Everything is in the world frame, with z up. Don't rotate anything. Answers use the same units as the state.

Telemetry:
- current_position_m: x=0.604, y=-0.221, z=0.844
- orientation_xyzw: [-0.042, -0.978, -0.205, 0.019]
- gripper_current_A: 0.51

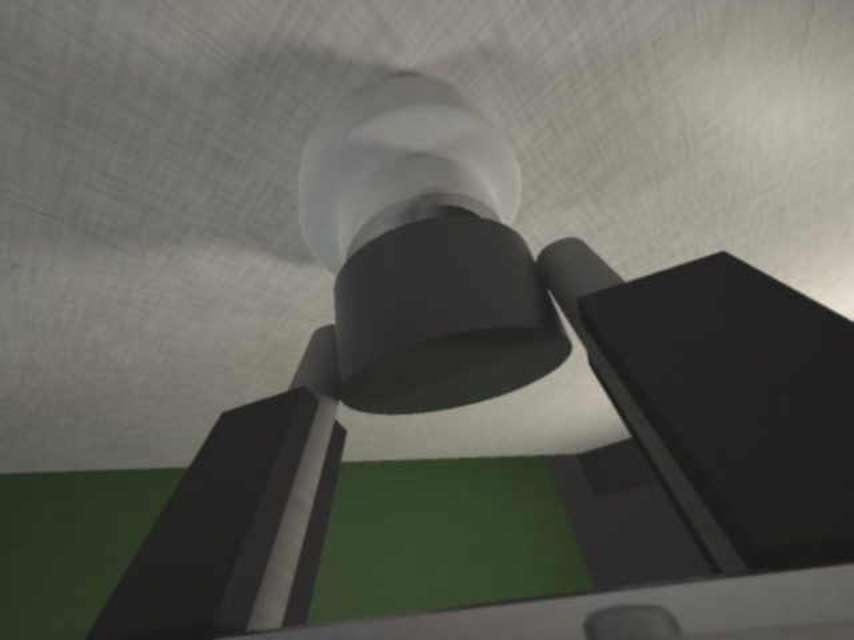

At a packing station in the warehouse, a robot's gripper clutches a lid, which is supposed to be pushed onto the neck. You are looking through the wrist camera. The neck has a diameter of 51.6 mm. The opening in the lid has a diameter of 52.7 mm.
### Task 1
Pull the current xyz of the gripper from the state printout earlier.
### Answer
x=0.604, y=-0.221, z=0.844

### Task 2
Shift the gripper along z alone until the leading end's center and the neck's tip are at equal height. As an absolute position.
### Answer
x=0.604, y=-0.221, z=0.834

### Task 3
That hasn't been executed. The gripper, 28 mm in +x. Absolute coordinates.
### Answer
x=0.632, y=-0.221, z=0.844
